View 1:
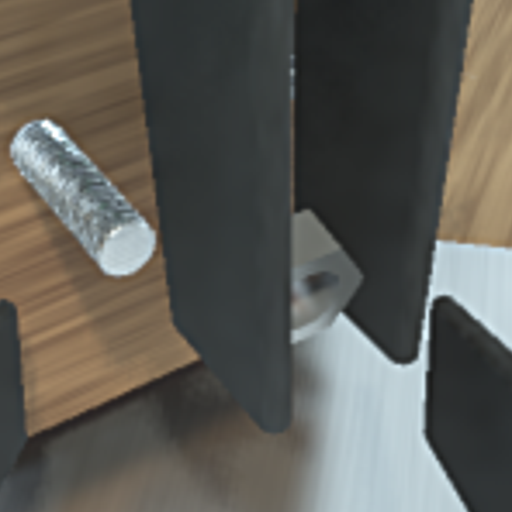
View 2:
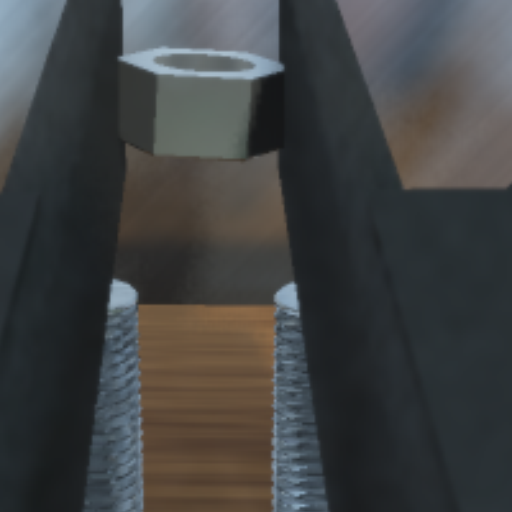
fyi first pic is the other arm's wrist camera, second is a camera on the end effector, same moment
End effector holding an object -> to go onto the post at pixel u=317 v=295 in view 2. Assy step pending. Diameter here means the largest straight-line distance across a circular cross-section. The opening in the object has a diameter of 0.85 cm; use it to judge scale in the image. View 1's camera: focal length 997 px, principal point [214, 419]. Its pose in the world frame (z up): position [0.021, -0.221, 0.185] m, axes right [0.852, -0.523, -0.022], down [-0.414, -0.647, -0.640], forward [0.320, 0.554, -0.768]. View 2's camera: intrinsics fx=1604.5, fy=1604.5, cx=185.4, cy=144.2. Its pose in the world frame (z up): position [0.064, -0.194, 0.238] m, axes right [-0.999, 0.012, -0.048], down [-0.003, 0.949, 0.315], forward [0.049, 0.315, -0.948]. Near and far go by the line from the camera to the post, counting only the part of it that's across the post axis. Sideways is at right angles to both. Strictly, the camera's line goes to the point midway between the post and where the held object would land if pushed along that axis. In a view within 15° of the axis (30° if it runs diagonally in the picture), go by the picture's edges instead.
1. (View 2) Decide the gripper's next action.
Swing the object's rear end 3.6° to the left and 5.8° toward the viewer, pivoting on its leading end. Move the object 10.2 mm to the right and 5.3 mm away from the viewer. Then slide it straight on.
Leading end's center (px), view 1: [274, 260]
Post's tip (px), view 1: [128, 250]
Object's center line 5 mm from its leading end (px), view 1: [297, 290]
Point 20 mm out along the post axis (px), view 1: [215, 351]
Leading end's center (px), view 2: [199, 142]
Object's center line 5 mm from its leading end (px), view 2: [202, 84]
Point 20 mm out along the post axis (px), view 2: [320, 81]
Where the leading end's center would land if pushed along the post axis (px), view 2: [201, 319]
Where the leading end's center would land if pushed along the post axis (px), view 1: [199, 185]

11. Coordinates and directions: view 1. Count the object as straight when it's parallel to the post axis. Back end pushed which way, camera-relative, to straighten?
Toward the camera.

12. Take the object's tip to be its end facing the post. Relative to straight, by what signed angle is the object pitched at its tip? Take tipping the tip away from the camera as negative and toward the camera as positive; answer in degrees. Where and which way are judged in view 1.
+3.3°

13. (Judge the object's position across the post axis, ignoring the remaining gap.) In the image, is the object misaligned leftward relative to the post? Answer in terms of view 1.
No
